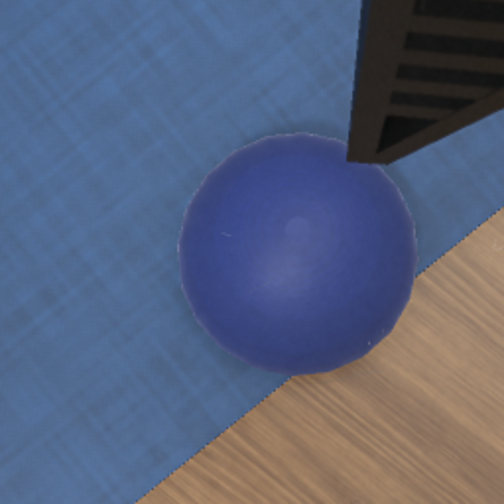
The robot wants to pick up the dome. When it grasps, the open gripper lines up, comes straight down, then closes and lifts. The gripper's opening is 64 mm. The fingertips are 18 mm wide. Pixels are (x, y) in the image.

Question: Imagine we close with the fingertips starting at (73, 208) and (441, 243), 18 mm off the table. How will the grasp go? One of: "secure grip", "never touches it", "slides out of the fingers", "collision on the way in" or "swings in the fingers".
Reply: slides out of the fingers
